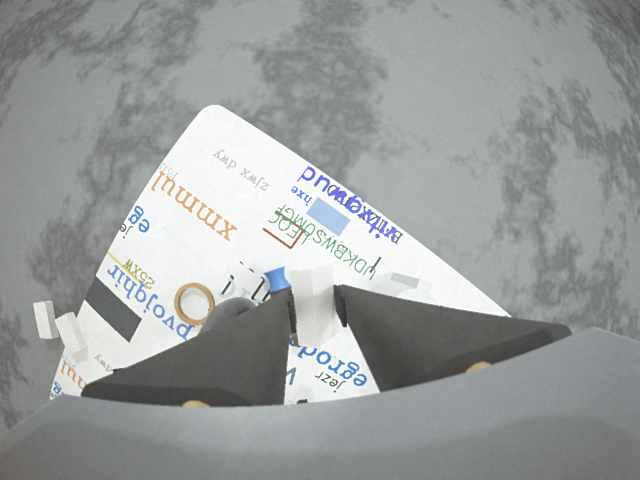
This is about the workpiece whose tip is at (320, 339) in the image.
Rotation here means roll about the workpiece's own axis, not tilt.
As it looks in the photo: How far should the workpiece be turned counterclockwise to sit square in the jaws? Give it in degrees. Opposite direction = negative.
+32
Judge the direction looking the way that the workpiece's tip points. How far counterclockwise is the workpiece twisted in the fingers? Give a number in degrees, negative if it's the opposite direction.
-32
